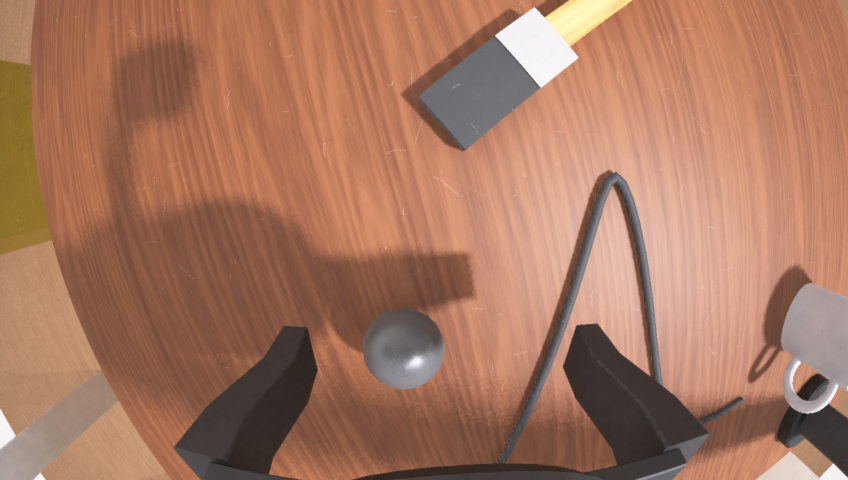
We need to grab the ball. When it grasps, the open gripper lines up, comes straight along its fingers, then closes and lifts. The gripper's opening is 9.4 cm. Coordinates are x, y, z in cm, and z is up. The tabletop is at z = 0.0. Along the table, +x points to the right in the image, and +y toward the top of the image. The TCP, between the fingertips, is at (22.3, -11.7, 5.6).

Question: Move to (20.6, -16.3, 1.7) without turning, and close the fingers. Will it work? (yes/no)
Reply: no

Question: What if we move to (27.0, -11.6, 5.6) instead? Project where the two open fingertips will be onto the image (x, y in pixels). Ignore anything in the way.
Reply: (445, 350) and (667, 333)

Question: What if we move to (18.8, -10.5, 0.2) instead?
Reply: (275, 274) and (461, 276)

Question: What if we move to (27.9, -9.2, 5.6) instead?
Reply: (471, 286) and (692, 278)
